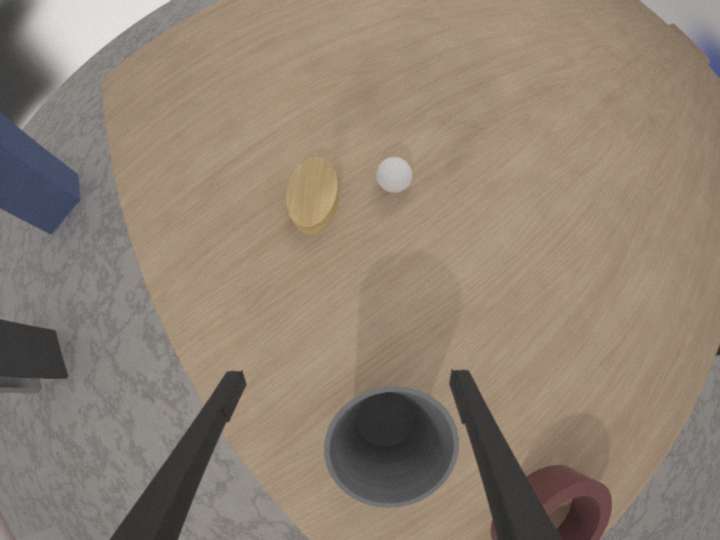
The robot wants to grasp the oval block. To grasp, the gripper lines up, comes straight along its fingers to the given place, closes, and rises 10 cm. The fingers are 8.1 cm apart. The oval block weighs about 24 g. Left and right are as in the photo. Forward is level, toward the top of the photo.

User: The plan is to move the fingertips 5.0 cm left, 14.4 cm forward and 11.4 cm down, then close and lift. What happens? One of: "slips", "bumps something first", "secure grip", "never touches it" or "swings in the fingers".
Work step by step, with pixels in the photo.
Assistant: Open fingertips: (258, 197) and (346, 191)
Their height above the table: 1.0 cm
Way in: clear.
The fingers overlap it by 1.1 cm from their tips.
Width at the pads: 4.3 cm
Once gripped, the pads press on it head-on.
Weight: about 24 g
Center of mass: (313, 194)
The pads can hold that.
Answer: secure grip

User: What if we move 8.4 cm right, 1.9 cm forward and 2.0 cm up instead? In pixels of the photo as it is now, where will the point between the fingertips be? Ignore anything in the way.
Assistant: (569, 318)

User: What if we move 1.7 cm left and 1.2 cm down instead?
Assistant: (306, 376)
